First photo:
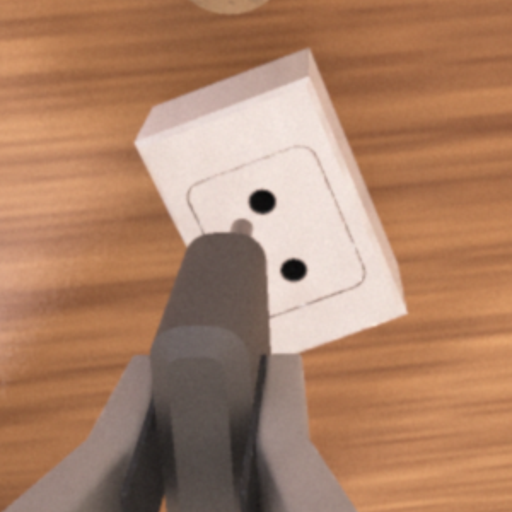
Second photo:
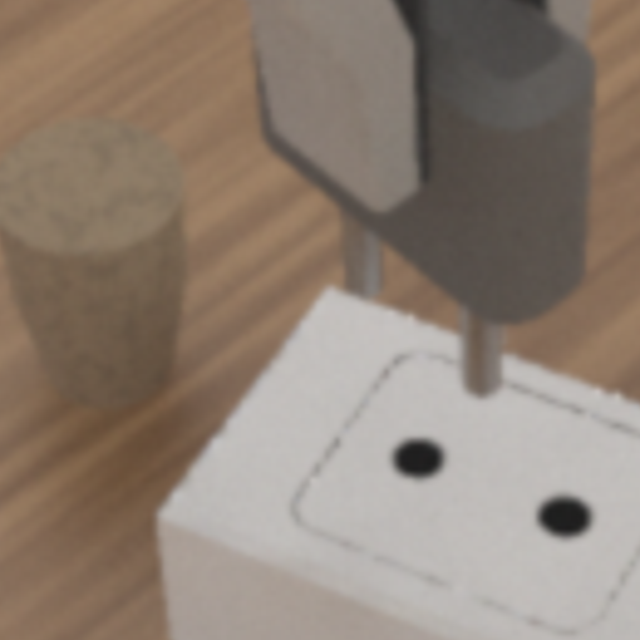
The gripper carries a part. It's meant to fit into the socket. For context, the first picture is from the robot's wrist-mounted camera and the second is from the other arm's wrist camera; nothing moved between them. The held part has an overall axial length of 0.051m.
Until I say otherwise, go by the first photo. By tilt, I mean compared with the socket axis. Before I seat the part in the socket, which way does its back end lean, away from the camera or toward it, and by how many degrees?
Away from the camera, by 2 degrees.
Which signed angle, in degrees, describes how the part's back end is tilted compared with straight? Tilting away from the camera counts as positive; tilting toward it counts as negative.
+2°
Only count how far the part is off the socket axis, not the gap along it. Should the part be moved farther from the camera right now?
Yes
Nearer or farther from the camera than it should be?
nearer
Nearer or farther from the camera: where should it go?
farther
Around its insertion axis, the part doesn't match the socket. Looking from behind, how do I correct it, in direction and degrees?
Counter-clockwise by 20°
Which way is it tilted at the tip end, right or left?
right
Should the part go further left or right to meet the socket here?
right
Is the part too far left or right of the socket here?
left
